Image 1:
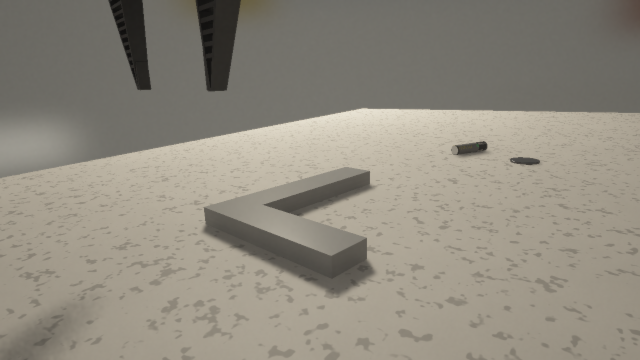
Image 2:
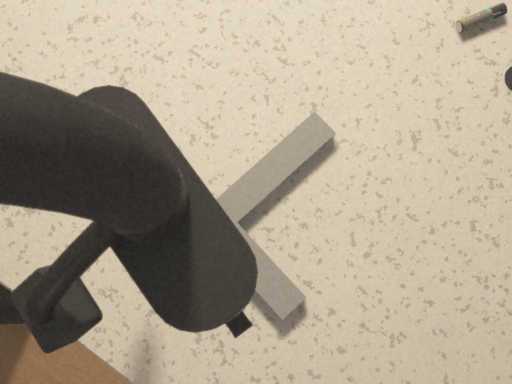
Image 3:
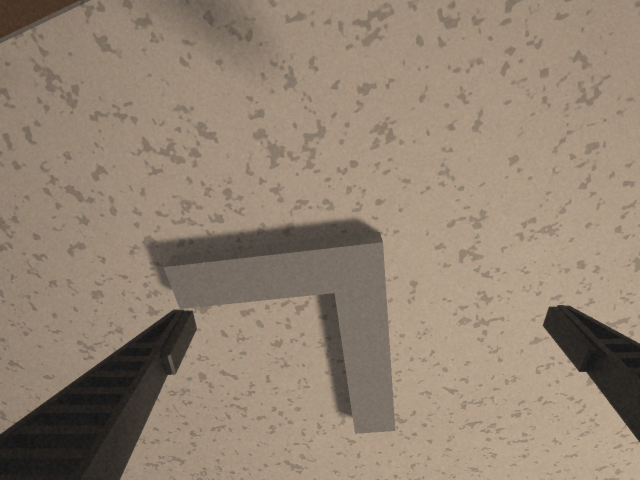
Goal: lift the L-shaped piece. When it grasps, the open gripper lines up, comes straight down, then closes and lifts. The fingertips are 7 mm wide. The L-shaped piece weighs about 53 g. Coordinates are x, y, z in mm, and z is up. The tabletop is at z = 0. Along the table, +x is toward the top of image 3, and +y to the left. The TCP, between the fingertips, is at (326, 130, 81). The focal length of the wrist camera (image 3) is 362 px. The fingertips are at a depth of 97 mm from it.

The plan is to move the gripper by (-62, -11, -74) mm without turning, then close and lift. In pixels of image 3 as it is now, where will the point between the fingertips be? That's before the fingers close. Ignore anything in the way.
(367, 319)

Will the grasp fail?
No

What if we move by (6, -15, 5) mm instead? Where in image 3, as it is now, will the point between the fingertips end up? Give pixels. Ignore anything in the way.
(433, 311)

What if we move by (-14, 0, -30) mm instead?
(356, 294)

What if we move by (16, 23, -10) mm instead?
(283, 247)

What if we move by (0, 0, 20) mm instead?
(377, 376)

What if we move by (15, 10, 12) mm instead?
(333, 297)

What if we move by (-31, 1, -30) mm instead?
(352, 331)

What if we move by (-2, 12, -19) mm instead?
(322, 281)
